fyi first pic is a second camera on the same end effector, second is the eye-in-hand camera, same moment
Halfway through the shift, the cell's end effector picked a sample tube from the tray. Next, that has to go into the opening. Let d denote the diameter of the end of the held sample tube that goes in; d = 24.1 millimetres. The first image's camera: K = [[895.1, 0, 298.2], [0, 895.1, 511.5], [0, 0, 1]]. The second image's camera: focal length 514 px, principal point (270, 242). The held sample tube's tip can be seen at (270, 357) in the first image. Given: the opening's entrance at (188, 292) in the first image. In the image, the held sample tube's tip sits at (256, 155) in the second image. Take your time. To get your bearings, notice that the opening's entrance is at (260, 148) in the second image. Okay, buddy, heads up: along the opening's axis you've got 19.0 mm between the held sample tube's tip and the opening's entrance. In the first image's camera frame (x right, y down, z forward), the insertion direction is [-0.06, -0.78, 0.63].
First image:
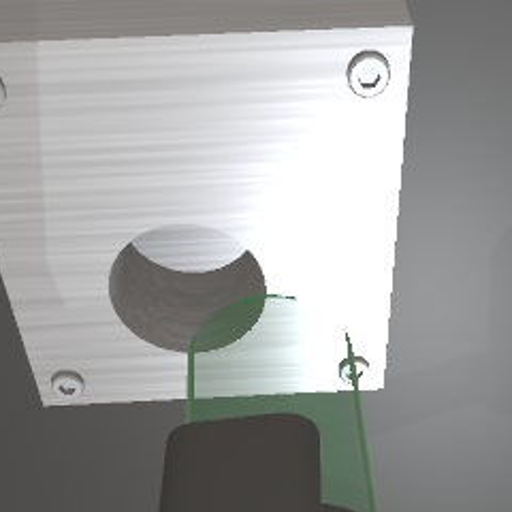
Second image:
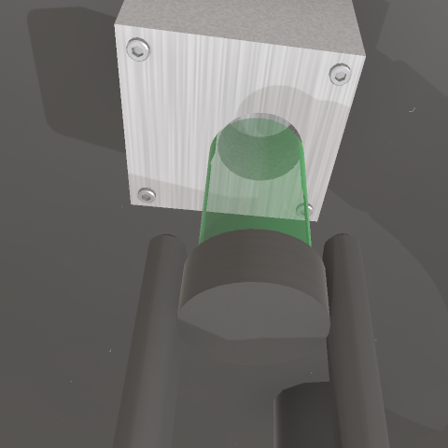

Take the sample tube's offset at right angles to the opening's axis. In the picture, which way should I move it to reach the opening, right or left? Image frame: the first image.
left
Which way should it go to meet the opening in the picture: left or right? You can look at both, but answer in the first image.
Left
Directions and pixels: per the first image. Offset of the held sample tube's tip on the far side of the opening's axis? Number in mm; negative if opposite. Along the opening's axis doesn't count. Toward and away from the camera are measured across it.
-3
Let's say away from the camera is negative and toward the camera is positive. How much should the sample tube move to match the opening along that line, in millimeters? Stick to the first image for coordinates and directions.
-3 mm
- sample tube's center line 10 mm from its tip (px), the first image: (273, 405)
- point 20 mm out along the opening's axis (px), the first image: (186, 377)
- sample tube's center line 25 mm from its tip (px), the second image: (255, 226)
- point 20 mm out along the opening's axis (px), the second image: (259, 194)
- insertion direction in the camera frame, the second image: [-0.01, -0.75, 0.66]
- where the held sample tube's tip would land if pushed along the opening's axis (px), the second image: (257, 112)
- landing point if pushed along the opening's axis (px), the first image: (265, 277)
